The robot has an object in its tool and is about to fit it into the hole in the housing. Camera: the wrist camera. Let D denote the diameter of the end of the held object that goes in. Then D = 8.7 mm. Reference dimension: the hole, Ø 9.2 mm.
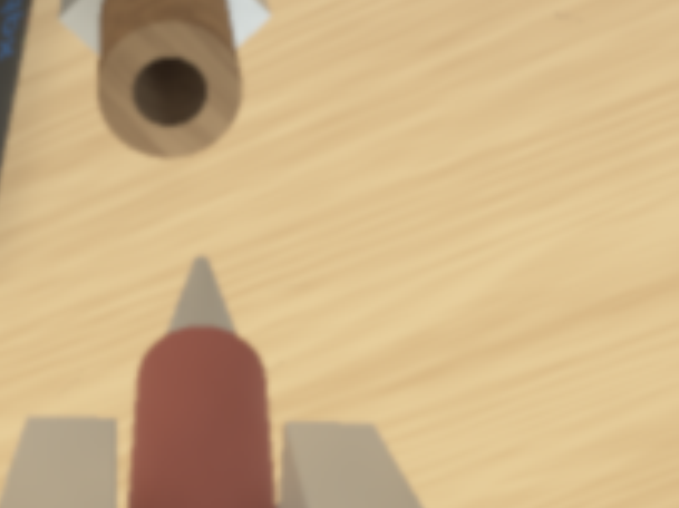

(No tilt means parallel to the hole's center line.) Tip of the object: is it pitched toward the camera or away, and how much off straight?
Away, 4°
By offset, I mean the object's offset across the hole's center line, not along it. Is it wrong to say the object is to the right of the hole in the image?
No
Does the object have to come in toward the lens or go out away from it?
in
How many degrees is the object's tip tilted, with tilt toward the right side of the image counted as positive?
2°
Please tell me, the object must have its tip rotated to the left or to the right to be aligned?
To the left.
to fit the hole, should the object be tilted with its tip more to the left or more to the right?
left
